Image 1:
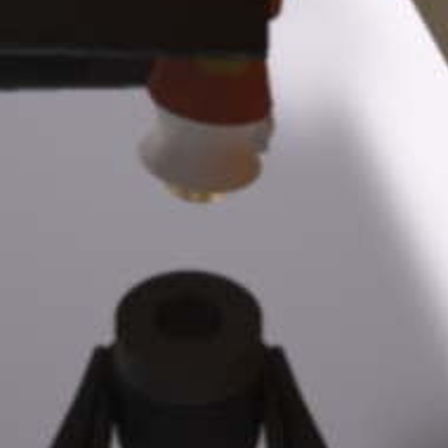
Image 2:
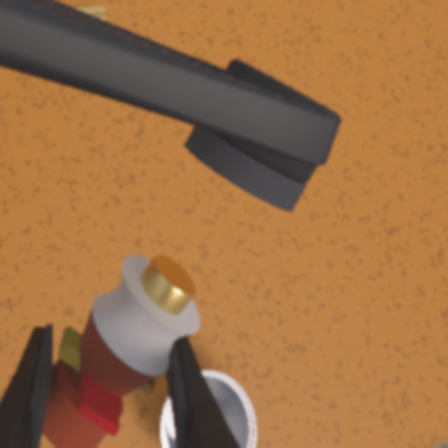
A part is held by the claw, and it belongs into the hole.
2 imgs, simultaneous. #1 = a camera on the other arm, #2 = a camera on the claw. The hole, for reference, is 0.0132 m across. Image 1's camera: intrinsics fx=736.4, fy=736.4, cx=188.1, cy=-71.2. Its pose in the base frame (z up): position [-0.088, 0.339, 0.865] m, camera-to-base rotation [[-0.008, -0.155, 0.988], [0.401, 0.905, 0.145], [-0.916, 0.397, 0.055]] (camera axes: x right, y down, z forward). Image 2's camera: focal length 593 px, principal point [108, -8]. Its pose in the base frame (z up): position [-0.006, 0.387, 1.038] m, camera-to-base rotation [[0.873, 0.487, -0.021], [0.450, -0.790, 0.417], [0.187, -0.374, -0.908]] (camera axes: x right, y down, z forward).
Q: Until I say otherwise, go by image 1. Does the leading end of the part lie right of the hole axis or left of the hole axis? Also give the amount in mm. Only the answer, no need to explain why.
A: 1.2 mm right
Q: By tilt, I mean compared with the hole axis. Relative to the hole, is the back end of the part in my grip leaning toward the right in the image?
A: Yes
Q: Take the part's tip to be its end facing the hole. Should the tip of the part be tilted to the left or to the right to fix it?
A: The tip should be tilted to the right.
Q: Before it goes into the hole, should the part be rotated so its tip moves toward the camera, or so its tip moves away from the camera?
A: It should be rotated so its tip moves toward the camera.
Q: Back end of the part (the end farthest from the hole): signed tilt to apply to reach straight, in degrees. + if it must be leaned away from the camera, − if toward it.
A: 6°
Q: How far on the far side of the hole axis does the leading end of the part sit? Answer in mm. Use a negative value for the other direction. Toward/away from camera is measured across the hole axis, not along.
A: -1.2
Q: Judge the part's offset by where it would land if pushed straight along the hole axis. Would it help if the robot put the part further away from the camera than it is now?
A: Yes
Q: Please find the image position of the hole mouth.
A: [188, 315]
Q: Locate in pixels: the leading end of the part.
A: [195, 183]
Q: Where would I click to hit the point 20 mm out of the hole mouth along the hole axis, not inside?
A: [188, 217]
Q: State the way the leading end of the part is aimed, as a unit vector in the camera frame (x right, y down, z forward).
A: [-0.14, 0.96, 0.25]
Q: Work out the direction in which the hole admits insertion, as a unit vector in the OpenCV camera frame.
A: [0.00, 0.99, 0.15]
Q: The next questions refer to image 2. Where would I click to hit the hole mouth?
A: [237, 175]
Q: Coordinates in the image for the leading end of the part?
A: [175, 274]
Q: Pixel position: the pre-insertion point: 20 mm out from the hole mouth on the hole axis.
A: [195, 251]
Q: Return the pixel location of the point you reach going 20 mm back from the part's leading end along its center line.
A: [126, 337]
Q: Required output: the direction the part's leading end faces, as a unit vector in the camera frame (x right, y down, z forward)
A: [0.57, -0.81, -0.12]
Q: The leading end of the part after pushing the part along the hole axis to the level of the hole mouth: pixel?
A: [231, 171]
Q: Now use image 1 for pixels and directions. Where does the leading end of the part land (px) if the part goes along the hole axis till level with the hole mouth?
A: [195, 319]
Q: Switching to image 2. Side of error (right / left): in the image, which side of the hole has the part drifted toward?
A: Left
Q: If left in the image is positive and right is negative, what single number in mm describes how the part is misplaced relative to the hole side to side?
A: +1.5 mm
